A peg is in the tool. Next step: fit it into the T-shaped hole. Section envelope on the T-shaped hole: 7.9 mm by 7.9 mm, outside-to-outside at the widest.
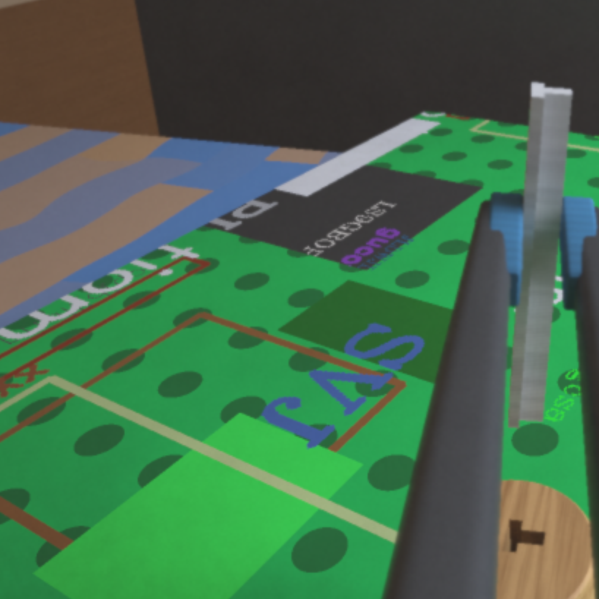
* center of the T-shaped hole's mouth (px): x=524, y=536
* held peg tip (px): x=525, y=416
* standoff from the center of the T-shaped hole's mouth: 14.9 mm
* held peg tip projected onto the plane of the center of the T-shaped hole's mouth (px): x=528, y=473
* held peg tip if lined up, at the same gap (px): x=521, y=475

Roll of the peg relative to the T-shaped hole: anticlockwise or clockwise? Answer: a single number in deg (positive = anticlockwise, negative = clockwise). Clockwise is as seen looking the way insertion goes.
9

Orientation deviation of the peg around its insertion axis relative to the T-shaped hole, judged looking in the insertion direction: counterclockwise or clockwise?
counterclockwise

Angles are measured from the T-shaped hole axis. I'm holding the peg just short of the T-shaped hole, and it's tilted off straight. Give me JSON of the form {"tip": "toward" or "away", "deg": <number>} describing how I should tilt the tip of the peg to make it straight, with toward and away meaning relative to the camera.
{"tip": "toward", "deg": 3}

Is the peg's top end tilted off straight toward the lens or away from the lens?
Toward the lens, 3 degrees.

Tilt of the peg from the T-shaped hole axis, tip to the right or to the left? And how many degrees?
left, 6 degrees

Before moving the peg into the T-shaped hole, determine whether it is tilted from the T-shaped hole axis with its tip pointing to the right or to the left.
left

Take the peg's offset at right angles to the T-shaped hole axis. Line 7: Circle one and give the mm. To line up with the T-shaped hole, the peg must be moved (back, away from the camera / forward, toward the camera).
Forward, toward the camera, 17.0 mm

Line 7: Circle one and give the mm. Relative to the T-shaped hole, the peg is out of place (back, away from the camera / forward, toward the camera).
Back, away from the camera, 17.0 mm

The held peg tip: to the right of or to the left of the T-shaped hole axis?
right

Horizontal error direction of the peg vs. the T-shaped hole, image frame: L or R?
R
